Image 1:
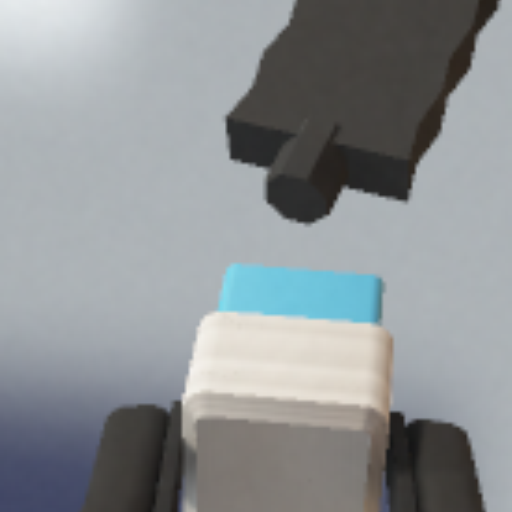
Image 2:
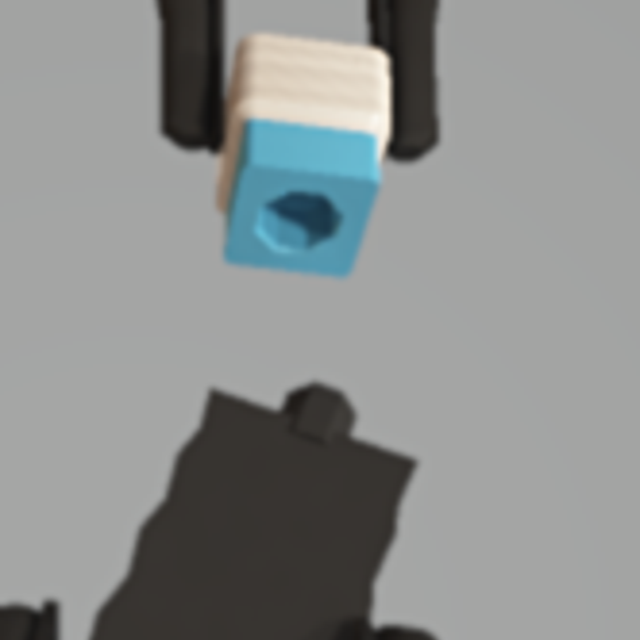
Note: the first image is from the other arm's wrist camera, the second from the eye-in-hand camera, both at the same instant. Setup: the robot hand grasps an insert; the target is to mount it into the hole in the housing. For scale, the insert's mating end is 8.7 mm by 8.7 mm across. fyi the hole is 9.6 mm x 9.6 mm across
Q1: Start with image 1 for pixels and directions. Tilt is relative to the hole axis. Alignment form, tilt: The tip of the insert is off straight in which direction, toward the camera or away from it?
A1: The tip is off straight by 15° away from the camera.
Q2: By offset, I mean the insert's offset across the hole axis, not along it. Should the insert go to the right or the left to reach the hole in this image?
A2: The right
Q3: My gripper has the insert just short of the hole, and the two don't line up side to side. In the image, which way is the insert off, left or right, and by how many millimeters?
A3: Left, 3.0 mm
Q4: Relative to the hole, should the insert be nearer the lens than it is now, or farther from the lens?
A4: Nearer
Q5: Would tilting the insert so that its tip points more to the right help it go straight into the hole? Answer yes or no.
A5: yes
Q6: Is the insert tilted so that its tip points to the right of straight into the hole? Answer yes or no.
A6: no
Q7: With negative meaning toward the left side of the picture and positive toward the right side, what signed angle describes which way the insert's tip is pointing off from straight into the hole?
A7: -15°
